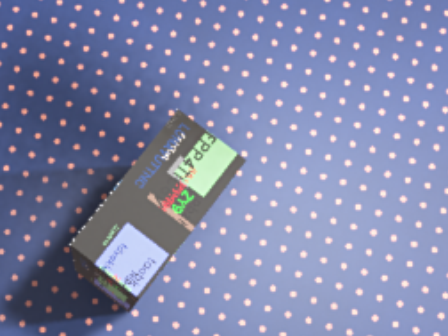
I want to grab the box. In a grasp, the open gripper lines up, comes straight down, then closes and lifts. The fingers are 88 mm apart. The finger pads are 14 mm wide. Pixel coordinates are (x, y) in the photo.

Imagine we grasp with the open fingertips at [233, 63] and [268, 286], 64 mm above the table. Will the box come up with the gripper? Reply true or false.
false
